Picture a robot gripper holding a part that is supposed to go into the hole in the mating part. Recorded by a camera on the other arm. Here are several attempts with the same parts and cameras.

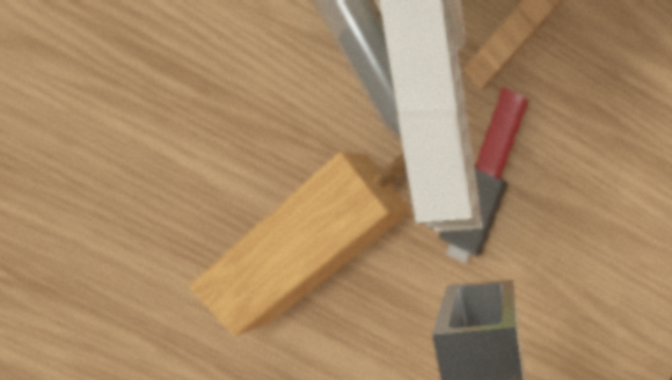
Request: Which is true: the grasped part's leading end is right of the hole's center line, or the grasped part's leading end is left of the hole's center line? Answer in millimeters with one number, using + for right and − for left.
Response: -2.0

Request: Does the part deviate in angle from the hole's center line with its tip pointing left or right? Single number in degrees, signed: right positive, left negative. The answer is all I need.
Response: -1

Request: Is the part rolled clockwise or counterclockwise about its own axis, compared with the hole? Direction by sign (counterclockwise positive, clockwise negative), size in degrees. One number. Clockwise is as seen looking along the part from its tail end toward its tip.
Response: 0

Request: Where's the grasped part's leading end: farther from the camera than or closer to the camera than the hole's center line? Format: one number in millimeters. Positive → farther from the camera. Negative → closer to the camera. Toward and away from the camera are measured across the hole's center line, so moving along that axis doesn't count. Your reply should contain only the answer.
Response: -5.1

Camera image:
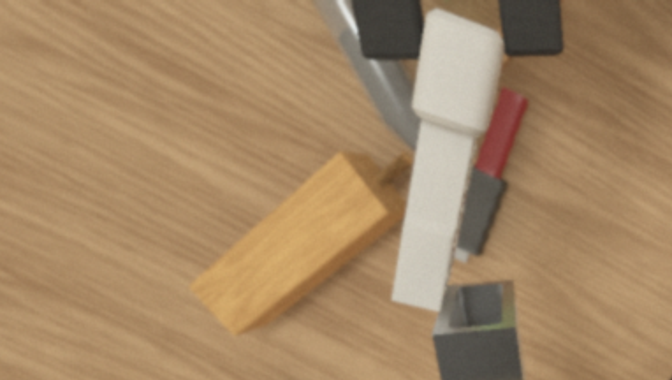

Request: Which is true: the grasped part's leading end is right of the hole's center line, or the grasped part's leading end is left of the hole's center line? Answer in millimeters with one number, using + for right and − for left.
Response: -9.0

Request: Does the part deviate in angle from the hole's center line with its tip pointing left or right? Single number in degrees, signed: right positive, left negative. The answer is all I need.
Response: -20

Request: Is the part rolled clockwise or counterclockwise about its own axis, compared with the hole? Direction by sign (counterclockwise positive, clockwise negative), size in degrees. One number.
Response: 0

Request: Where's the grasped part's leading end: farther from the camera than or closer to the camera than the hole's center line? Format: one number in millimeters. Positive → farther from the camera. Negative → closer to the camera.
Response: +8.6

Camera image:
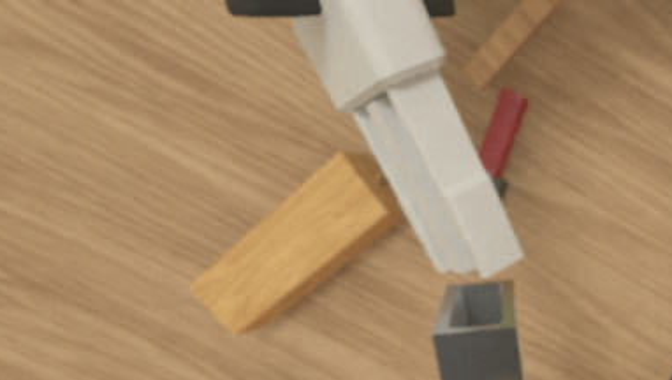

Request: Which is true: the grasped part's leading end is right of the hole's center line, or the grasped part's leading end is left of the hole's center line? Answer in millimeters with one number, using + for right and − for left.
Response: +1.2

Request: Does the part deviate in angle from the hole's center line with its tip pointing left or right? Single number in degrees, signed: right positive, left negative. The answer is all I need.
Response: +18

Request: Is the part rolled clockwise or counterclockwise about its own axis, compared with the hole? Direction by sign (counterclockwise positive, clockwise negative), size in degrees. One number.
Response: +27

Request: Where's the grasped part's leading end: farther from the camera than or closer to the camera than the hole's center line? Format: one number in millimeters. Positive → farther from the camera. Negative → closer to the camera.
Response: +2.4

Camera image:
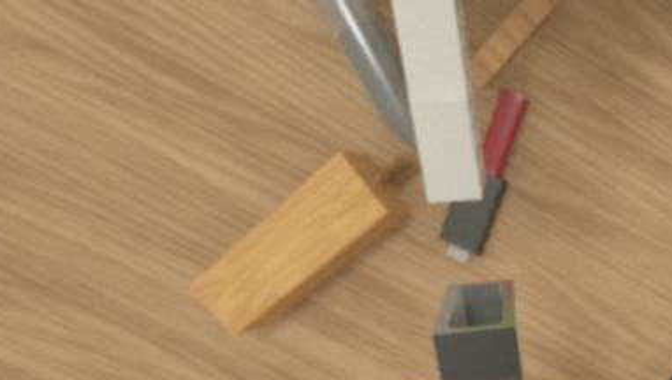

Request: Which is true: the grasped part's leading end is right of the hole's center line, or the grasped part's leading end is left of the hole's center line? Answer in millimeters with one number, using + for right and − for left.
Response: 0.0

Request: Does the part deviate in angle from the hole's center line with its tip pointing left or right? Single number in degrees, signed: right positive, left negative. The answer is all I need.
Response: 0

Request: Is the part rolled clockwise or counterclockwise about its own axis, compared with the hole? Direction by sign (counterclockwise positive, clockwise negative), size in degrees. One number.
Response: 0

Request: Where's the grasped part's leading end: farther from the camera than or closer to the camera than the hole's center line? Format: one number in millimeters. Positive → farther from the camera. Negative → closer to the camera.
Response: 0.0

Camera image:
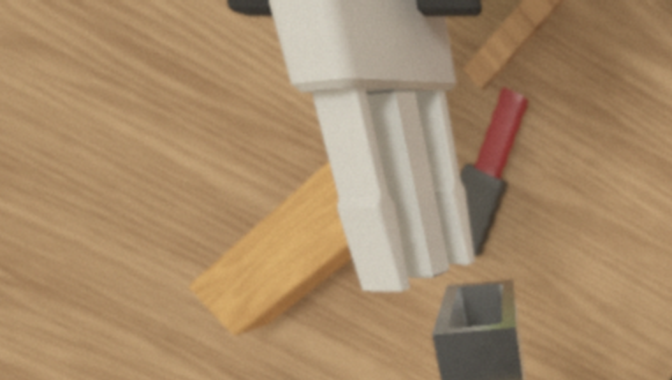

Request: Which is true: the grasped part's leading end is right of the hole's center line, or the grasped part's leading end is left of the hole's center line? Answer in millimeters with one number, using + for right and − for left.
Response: -8.5

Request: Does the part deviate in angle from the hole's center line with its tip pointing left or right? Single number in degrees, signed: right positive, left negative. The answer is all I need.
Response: +1

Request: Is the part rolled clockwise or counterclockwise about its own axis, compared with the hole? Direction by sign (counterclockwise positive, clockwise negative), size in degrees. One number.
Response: -29

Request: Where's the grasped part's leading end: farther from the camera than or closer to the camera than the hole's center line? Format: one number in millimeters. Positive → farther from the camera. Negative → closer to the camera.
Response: +4.9

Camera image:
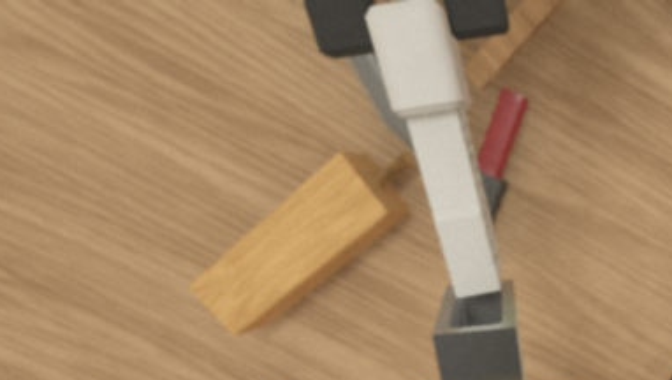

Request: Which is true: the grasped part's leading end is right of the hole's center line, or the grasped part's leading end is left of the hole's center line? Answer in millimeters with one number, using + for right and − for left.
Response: +1.3

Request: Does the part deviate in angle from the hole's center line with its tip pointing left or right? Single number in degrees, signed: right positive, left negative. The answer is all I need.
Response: +6

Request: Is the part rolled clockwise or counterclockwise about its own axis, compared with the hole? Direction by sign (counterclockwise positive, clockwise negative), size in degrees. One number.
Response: 0

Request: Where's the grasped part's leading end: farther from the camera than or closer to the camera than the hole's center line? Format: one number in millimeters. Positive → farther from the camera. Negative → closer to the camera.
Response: +10.8
